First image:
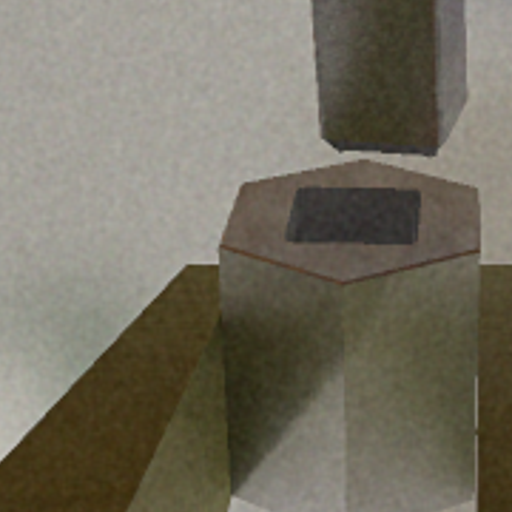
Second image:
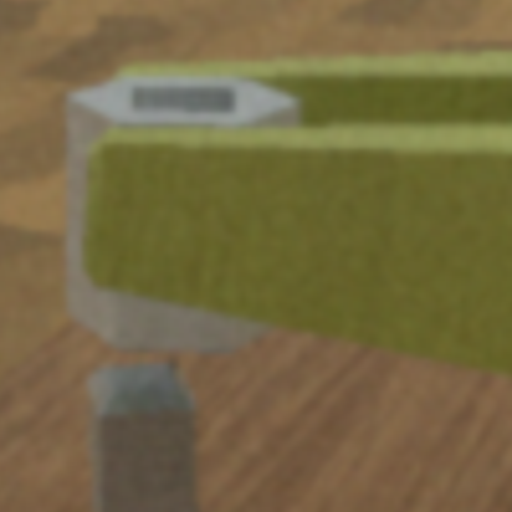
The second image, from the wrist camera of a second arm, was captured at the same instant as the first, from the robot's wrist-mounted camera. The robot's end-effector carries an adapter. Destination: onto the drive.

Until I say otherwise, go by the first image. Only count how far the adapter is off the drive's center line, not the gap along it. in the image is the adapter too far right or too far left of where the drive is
too far left
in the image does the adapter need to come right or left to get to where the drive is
right
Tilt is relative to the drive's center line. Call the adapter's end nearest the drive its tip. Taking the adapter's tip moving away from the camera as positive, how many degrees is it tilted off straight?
2°
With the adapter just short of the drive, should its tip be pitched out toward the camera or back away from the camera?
Out toward the camera
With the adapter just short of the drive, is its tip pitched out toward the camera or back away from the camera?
Back away from the camera
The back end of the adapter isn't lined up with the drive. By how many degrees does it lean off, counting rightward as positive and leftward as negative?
-2°
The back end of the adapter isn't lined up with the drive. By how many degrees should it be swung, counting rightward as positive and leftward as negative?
+2°
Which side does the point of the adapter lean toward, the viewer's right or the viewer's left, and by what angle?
The viewer's right, 2°
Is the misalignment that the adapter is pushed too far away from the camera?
No
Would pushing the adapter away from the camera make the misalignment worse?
No
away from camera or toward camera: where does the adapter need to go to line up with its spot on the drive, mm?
away from camera, 4 mm
